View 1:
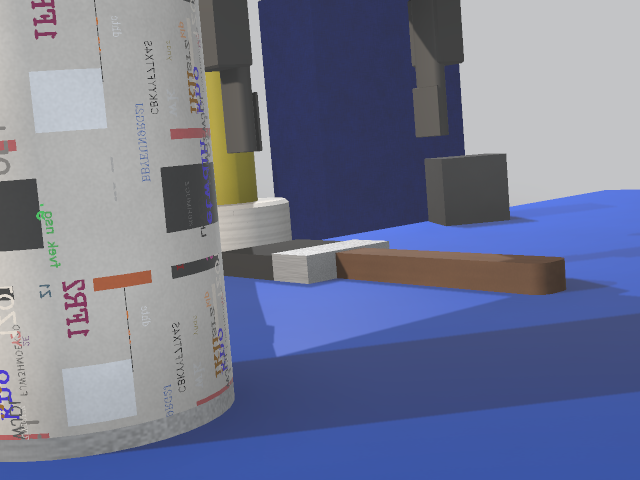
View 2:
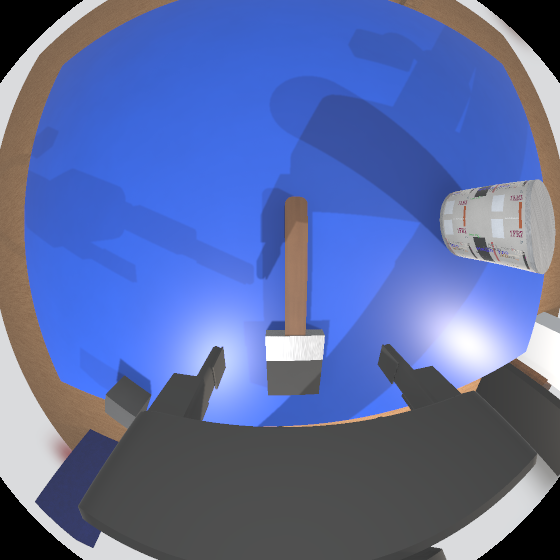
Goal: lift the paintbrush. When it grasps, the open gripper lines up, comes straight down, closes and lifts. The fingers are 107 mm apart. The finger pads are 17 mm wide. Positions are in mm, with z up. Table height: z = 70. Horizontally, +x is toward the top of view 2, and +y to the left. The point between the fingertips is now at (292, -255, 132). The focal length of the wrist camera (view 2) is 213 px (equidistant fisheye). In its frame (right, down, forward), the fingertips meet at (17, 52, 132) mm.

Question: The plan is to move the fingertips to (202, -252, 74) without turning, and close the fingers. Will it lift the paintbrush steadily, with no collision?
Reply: No.

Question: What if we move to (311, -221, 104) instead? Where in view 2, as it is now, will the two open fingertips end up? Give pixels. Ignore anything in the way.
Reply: (189, 315) and (327, 318)

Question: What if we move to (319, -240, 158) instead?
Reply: (181, 337) and (382, 339)

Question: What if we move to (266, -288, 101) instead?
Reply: (274, 365) and (391, 358)
